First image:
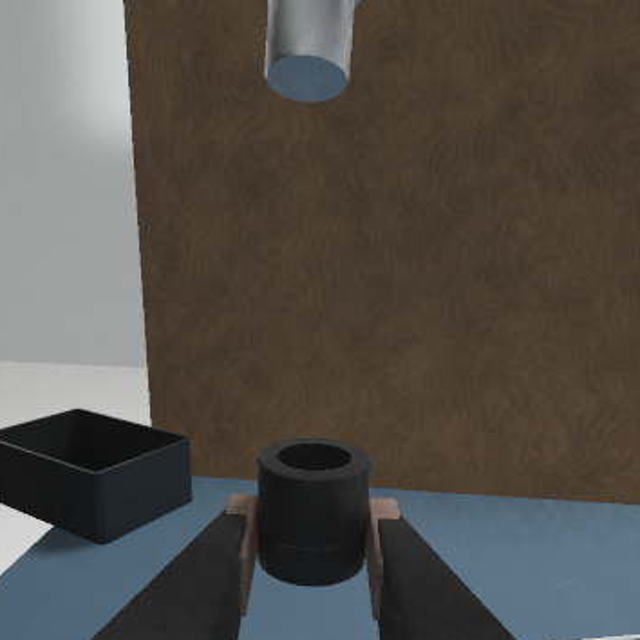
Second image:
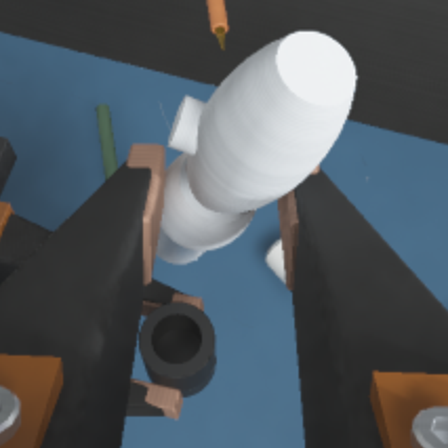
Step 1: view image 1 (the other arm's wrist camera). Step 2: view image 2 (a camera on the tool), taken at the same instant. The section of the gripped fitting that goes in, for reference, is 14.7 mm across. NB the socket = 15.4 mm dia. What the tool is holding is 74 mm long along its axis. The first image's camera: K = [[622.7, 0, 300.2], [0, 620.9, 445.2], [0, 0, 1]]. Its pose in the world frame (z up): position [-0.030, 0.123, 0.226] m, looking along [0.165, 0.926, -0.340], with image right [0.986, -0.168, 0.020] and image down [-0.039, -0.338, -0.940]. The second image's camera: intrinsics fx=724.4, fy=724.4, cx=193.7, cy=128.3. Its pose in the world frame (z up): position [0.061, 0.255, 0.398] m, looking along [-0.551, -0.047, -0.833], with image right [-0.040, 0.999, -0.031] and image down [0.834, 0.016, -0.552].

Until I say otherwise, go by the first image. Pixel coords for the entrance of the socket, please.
[313, 456]
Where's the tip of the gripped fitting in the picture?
[306, 79]
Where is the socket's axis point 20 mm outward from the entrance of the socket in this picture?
[316, 360]
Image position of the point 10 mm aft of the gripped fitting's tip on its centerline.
[310, 21]
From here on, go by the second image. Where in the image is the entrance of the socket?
[176, 338]
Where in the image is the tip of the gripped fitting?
[176, 233]
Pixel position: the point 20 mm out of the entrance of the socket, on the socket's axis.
[172, 316]
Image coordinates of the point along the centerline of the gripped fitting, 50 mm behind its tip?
[255, 140]
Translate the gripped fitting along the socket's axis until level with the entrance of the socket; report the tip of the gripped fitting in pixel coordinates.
[189, 331]
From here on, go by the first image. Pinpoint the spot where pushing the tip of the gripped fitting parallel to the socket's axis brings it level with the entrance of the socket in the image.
[299, 449]
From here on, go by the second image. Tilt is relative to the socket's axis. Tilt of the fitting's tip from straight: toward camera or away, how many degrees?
Away, 10.1°
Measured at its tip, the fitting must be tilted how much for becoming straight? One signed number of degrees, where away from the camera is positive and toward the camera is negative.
-10.1°
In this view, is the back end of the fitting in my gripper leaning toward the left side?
No
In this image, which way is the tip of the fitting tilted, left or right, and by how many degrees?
Left, 17.2 degrees
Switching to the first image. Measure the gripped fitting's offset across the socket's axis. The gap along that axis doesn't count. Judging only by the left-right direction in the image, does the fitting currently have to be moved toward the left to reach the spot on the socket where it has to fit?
No
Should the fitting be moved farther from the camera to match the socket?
No
